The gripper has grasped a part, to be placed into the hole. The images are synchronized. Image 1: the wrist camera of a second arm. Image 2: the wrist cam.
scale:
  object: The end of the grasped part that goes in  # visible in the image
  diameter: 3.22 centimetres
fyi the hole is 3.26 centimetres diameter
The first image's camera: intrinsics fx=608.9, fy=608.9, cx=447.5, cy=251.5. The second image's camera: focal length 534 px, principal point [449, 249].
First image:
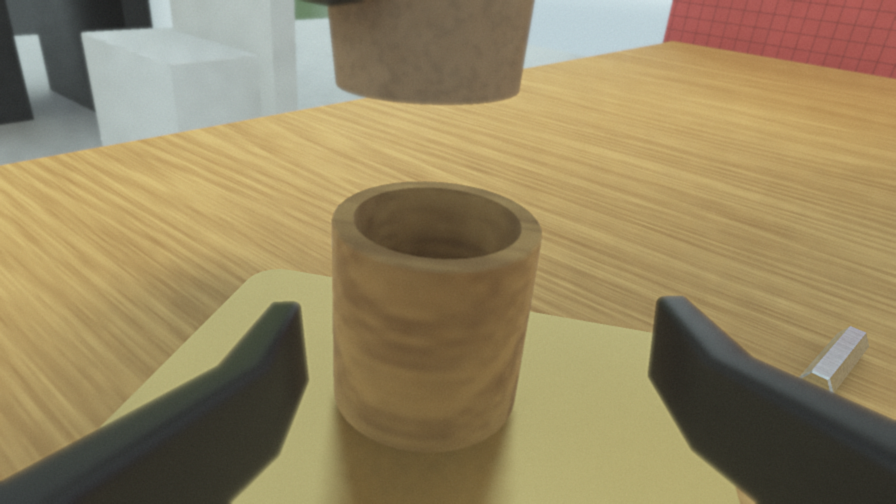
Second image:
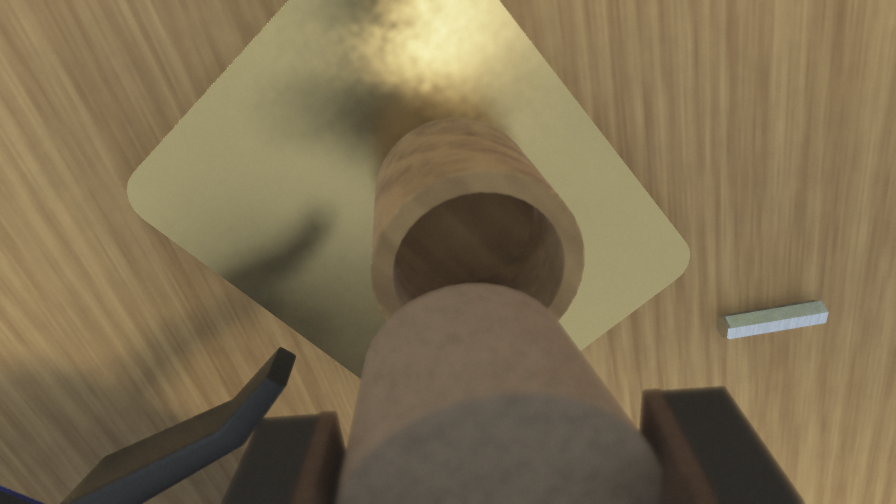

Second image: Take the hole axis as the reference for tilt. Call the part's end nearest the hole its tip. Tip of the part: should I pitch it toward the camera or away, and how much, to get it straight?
Toward, 3°
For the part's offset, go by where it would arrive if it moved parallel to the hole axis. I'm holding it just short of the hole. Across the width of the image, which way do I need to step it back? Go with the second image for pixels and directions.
To the right.
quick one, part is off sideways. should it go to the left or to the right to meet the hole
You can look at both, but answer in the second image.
to the right
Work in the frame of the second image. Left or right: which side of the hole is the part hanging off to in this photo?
left
